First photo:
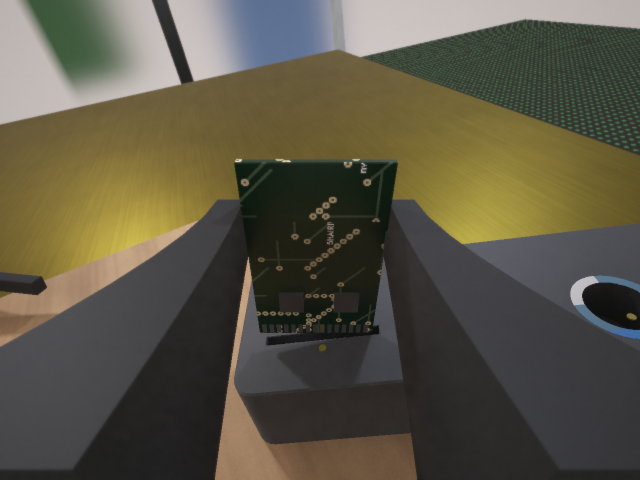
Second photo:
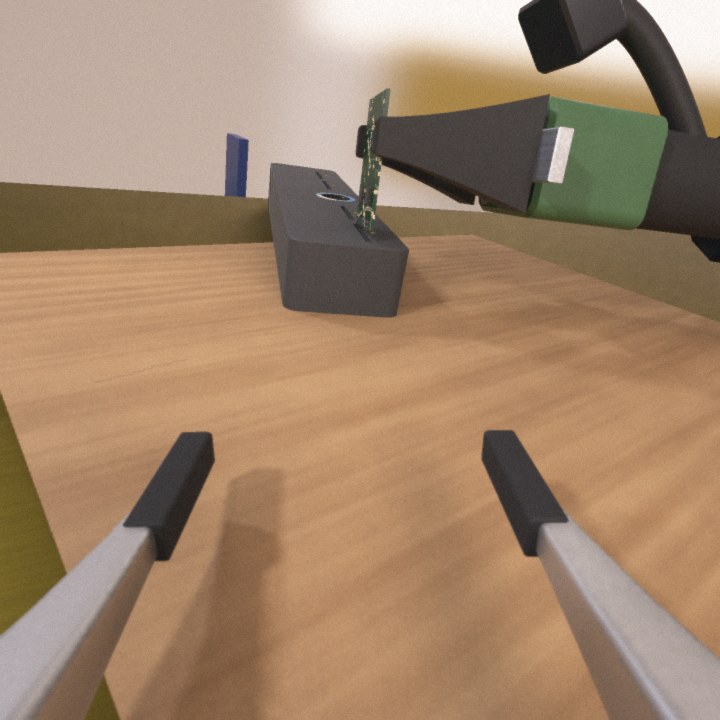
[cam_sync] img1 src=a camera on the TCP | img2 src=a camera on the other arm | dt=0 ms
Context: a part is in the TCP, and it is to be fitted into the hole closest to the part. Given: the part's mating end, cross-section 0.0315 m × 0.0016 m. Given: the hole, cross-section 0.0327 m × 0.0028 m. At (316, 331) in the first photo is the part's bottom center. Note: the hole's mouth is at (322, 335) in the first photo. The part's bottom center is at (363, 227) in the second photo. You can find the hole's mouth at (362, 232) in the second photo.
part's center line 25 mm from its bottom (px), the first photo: (316, 265)
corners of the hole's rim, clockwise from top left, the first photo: (266, 337), (378, 325), (380, 333), (266, 345)
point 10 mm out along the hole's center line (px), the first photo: (317, 312)
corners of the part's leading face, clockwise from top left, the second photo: (355, 224), (359, 224), (373, 231), (369, 231)
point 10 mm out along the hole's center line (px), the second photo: (365, 208)
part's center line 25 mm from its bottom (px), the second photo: (371, 166)
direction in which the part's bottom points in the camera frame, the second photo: [-0.12, 0.94, 0.31]
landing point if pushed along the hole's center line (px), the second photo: (363, 233)
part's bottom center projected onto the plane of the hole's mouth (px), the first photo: (317, 336)
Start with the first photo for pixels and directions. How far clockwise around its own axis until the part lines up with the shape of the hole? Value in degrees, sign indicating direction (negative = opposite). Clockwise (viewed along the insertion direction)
-1
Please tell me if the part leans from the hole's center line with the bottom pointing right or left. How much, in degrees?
8° left
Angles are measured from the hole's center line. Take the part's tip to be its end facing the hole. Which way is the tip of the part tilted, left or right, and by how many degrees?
Left, 8 degrees
